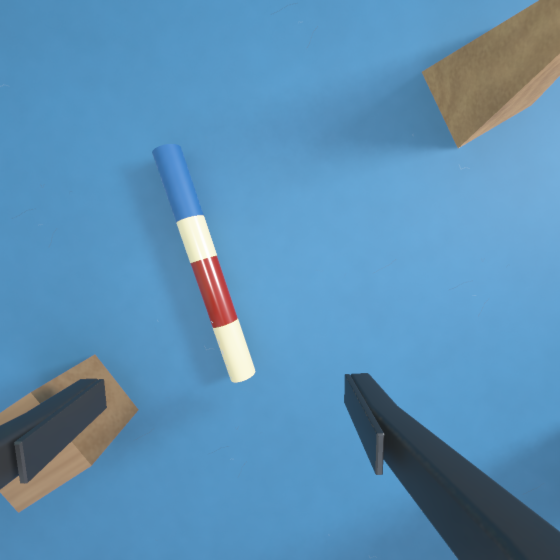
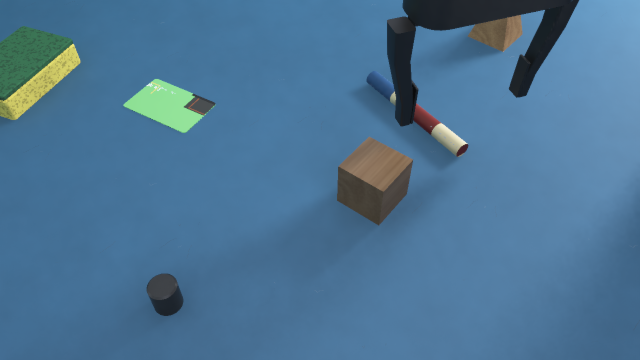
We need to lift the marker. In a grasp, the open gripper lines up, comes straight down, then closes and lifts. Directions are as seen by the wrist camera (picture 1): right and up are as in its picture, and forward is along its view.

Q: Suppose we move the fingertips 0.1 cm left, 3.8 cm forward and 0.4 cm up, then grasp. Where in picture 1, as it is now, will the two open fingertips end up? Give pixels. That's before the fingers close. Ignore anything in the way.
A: (146, 359) and (328, 356)

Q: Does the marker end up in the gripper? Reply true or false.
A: false
